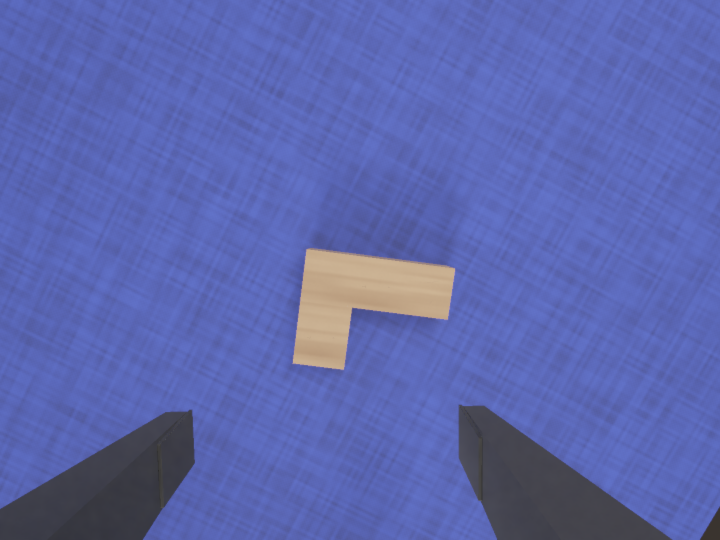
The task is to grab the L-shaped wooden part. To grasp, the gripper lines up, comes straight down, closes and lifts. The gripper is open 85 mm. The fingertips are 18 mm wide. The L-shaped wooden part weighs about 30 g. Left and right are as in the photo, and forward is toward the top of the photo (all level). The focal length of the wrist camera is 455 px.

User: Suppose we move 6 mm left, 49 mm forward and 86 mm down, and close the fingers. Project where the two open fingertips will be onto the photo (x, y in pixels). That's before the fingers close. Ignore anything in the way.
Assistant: (238, 264) and (408, 261)

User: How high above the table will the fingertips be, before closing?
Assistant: 5 mm

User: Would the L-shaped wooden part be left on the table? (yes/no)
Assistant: yes

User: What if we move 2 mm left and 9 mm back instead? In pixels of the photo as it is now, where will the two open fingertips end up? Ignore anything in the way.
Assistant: (189, 464) and (452, 458)

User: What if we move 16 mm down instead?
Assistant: (209, 416) and (447, 411)

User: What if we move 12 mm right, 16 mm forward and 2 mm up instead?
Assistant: (230, 390) and (499, 385)

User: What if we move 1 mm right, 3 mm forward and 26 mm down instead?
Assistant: (221, 396) and (446, 392)
